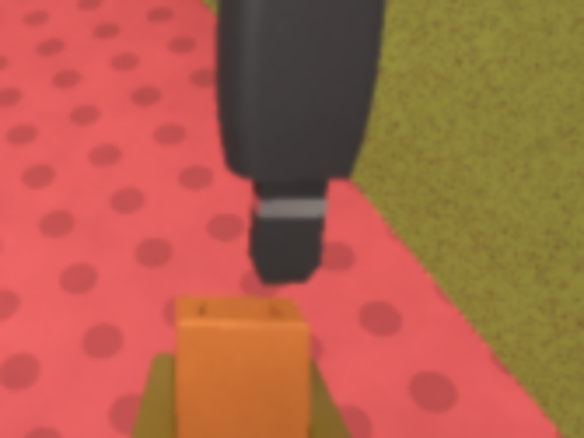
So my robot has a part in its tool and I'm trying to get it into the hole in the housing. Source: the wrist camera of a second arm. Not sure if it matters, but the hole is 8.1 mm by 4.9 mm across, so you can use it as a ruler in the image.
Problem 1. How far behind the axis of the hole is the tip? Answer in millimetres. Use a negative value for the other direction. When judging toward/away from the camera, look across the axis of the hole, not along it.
+6.6
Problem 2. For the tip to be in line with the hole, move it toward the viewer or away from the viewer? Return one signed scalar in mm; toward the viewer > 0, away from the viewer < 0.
+6.6
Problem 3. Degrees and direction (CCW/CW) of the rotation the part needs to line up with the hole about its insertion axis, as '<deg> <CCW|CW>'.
15 CW
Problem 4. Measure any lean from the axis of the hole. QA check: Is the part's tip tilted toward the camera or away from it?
The tip is tilted 5° away from the camera.
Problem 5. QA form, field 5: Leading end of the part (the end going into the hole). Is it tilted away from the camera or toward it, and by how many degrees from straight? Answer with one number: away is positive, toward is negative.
5°
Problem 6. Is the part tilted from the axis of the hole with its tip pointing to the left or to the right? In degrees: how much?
3 degrees left
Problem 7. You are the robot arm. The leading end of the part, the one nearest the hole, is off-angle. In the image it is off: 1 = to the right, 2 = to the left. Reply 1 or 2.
2
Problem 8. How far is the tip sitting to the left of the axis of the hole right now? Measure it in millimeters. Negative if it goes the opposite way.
-3.8
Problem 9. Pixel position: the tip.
(278, 280)
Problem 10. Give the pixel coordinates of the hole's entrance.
(239, 308)
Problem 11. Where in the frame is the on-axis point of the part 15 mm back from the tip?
(290, 133)
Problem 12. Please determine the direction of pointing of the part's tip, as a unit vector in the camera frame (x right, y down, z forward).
[-0.05, 0.99, 0.13]
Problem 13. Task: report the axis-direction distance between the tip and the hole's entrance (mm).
1.1
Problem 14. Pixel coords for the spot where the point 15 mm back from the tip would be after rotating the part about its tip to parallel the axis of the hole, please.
(280, 131)
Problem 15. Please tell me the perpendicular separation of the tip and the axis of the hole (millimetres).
7.6
